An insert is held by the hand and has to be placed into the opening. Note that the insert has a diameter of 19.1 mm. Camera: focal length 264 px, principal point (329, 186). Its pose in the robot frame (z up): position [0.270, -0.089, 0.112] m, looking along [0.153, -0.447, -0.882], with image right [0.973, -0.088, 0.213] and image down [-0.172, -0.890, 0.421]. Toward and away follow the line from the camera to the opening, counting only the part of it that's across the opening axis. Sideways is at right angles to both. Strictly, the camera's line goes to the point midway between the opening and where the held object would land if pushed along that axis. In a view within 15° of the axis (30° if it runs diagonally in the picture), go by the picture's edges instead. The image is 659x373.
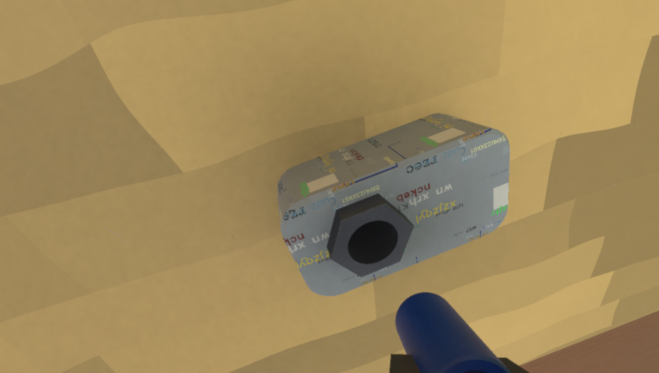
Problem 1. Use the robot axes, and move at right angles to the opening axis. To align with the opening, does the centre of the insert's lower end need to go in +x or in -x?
-x

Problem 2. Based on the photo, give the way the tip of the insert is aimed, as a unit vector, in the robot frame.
[0.17, -0.40, -0.90]

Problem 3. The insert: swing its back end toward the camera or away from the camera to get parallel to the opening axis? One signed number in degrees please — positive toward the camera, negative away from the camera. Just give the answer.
-25.7

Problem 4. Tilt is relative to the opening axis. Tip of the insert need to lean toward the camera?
Yes

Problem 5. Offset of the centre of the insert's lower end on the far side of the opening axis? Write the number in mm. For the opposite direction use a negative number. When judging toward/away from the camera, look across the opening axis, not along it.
18.3

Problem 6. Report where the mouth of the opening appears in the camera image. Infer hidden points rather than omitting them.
(373, 243)

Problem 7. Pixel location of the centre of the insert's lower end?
(425, 321)

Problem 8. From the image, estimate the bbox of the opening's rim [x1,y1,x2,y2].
[347, 220, 398, 263]

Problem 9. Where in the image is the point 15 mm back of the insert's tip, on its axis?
(445, 353)

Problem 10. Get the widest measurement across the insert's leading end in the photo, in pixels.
60 px

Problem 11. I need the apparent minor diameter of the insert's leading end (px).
57 px

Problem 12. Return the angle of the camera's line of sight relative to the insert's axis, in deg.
34.3°

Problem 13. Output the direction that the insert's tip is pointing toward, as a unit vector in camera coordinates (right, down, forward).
[0.01, -0.05, 1.00]

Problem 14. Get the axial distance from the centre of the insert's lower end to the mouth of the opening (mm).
22.7 mm

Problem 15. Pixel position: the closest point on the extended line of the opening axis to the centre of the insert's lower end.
(401, 291)

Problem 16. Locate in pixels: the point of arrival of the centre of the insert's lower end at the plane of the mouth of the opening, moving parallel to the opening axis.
(394, 271)
